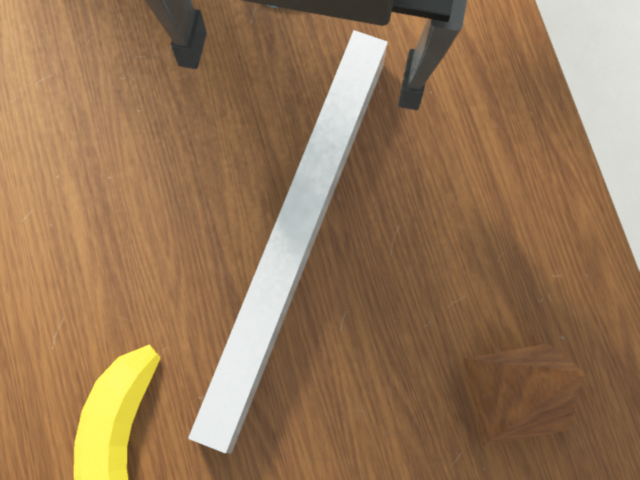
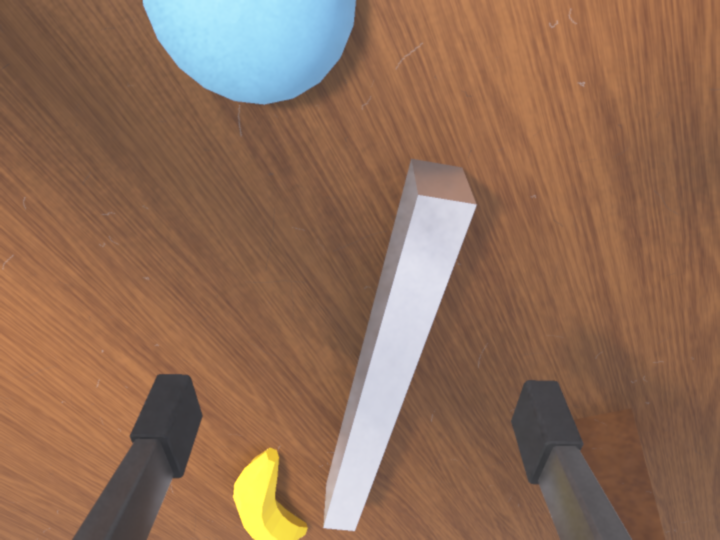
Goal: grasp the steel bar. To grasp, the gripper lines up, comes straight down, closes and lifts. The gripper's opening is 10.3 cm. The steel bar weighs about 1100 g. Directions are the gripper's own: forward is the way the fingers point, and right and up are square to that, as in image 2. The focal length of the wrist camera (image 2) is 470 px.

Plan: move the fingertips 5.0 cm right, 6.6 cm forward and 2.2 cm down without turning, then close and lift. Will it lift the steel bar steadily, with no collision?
No

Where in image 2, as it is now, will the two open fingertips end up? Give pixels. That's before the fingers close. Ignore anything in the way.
[355, 312] and [577, 316]
